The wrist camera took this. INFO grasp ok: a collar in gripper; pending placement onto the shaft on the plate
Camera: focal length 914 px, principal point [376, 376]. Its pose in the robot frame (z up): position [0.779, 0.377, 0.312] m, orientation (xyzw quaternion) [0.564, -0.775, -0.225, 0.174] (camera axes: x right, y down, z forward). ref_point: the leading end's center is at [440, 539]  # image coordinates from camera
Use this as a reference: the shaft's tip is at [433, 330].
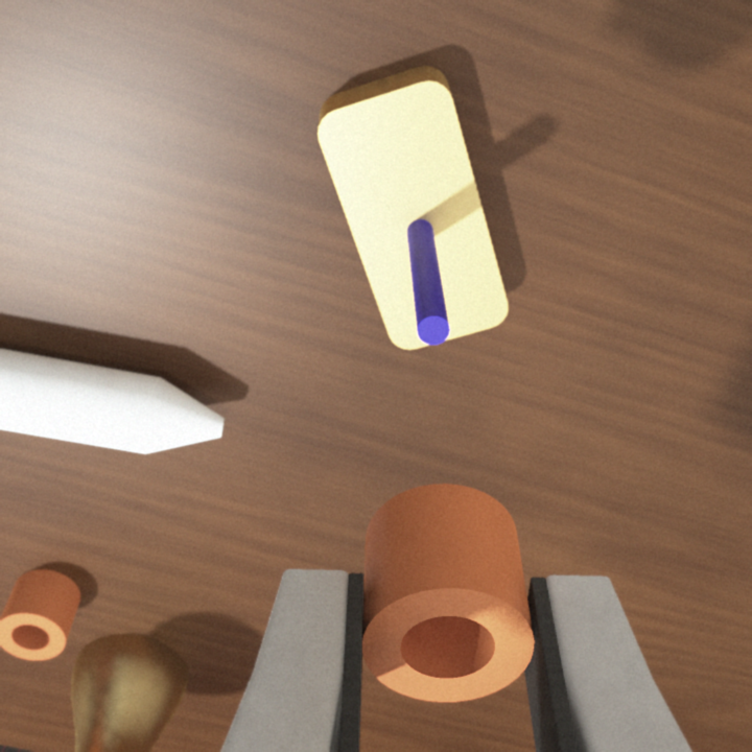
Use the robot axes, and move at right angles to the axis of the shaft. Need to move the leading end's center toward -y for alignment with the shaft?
Yes

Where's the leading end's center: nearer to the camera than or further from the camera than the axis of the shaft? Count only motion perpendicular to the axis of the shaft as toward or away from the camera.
Nearer

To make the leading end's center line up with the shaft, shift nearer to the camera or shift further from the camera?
Further

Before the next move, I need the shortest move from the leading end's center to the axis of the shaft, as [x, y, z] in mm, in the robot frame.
[-1.6, -2.7, 0.0]

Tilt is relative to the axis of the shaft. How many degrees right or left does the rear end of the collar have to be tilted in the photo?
2° right.

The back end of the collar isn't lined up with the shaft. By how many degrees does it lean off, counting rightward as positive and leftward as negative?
-2°

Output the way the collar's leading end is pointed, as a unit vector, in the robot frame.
[0.01, -0.04, -1.00]
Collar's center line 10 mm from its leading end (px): [444, 593]
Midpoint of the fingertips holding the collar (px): [444, 607]
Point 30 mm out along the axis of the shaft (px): [445, 419]
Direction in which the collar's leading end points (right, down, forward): [0.01, -0.56, 0.83]
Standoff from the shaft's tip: 60.0 mm
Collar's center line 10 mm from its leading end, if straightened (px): [446, 592]
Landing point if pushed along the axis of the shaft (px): [417, 327]
